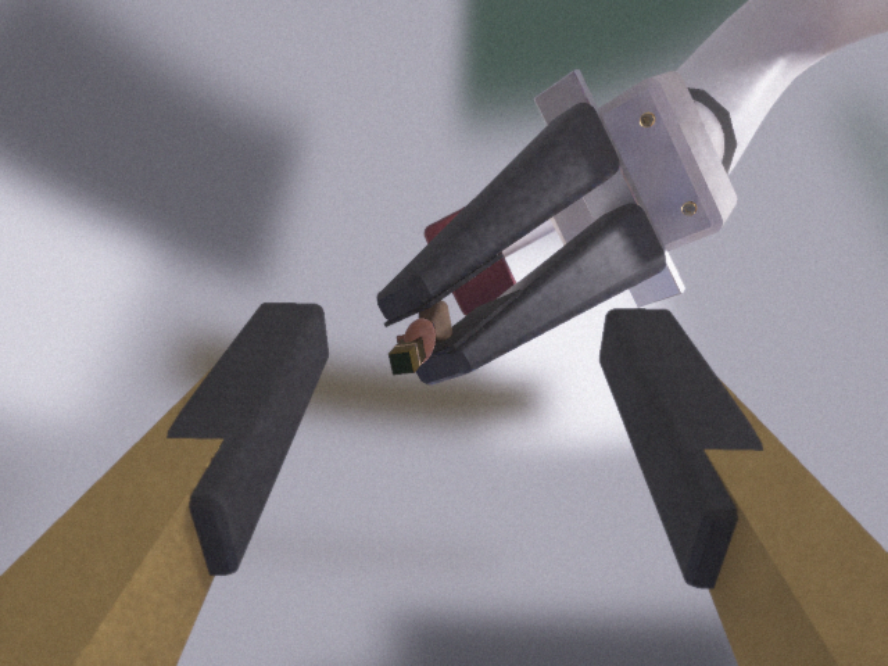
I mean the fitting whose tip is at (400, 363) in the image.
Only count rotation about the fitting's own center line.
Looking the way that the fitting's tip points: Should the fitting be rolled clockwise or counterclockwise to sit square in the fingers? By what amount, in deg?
19° clockwise
